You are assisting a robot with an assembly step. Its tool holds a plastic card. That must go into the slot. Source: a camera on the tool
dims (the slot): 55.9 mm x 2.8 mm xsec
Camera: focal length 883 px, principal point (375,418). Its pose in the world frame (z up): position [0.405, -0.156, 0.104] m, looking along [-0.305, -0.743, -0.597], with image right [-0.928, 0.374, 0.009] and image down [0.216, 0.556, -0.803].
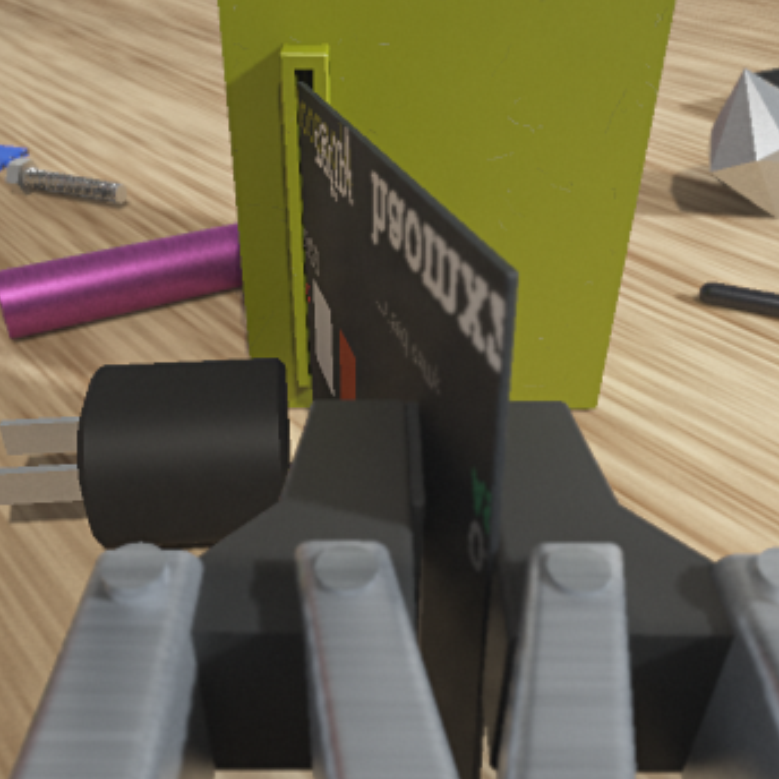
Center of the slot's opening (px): (310,241)
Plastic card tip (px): (308,256)
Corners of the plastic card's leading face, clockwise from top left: (297,91), (303,91), (317,395), (312,395)
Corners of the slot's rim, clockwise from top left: (294,69), (313,69), (323,378), (308,378)
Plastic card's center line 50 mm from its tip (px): (382,393)
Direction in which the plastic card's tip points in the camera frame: [-0.24, -0.47, 0.85]
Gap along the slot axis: 5.9 mm
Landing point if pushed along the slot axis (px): (310,240)
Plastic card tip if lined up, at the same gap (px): (308,256)
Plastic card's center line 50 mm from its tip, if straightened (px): (282,446)
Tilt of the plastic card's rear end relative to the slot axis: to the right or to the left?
Right
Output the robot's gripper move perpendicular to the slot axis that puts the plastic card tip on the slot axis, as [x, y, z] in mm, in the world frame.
[0.0, 0.0, 0.0]
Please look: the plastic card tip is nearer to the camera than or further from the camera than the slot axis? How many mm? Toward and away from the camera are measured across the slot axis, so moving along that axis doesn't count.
0.0 mm
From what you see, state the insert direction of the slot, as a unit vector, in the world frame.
[-0.37, -0.93, 0.00]
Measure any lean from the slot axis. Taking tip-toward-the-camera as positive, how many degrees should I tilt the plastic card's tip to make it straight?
10 degrees
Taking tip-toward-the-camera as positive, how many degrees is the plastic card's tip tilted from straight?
-10 degrees
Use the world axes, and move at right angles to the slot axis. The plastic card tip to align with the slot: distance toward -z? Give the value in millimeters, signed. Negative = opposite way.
0.0
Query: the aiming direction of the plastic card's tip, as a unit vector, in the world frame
[-0.14, -0.98, -0.13]
